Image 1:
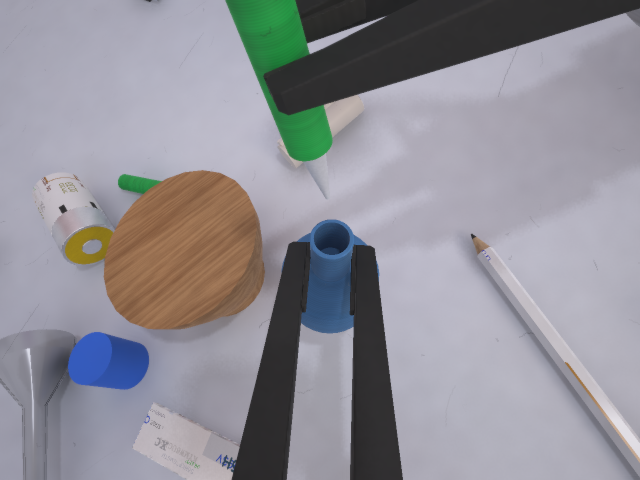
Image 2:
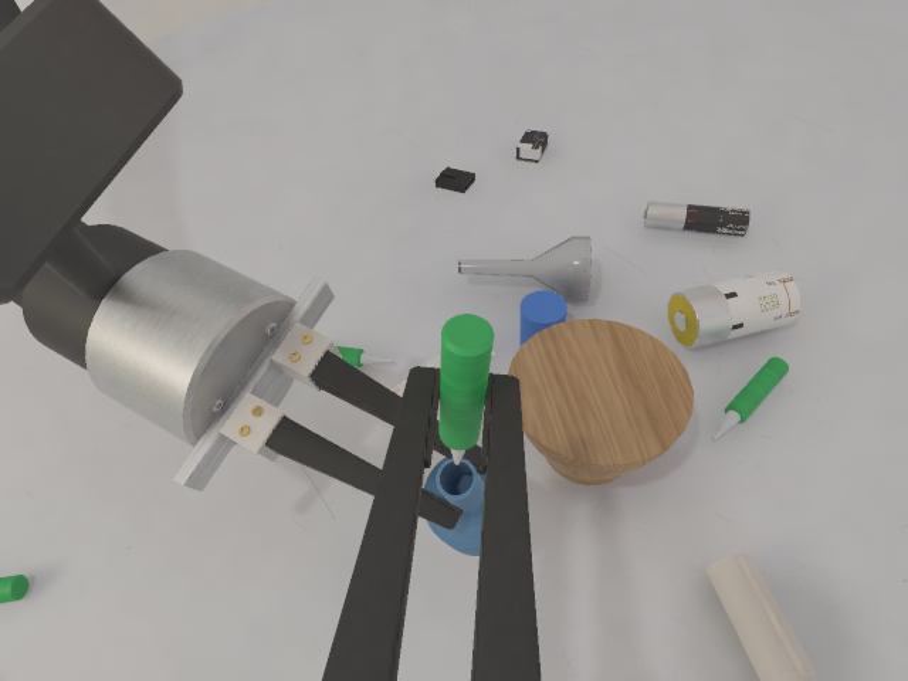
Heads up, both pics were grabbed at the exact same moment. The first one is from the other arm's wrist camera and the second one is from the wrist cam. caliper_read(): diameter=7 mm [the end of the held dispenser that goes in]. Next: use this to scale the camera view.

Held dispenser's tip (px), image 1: (327, 197)
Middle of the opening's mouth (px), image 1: (331, 238)
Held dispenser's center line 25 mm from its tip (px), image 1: (304, 128)
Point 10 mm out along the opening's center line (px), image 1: (332, 223)
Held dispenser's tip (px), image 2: (457, 462)
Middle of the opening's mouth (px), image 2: (456, 478)
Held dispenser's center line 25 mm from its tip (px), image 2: (460, 423)
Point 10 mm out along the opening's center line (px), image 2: (450, 470)
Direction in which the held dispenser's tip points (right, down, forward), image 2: [-0.03, 0.58, 0.81]
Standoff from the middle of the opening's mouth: 0.0189 m
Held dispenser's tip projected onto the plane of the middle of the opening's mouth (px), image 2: (467, 477)
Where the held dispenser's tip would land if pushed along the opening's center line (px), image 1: (327, 228)
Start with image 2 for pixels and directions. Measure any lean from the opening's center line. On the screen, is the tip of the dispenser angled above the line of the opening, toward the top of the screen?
No
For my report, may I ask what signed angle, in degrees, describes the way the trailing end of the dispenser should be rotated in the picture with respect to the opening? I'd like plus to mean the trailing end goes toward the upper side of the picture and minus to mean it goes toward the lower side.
-8°
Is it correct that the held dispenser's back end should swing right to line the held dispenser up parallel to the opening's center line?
No
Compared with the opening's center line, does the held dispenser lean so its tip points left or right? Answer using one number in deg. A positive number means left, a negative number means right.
12
